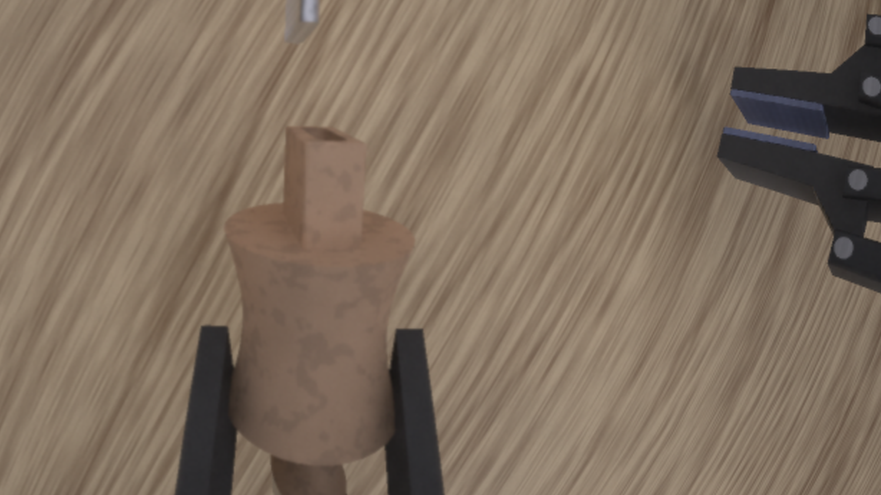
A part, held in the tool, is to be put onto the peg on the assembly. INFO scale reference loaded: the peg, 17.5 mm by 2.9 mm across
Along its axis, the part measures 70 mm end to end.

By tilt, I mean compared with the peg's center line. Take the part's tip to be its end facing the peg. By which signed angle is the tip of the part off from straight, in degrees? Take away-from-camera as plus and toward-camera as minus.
-7.7°
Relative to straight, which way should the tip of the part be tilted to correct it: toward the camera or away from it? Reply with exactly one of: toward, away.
away
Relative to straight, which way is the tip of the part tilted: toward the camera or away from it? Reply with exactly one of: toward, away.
toward
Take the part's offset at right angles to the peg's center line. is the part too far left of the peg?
no
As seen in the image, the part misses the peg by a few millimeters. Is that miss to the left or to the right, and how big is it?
To the right, 3.5 mm
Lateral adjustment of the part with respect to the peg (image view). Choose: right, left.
Left
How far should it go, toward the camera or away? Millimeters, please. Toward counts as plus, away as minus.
+2.5 mm
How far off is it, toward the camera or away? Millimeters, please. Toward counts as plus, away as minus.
-2.5 mm
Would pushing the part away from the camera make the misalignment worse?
Yes
